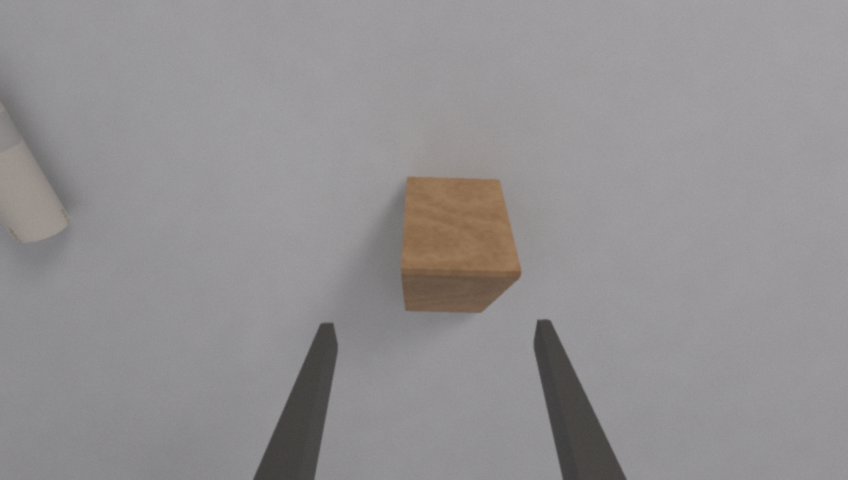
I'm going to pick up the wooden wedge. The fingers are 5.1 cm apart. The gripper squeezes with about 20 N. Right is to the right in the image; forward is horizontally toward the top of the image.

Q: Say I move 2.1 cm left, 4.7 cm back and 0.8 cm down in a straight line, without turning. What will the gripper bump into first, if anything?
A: Nothing
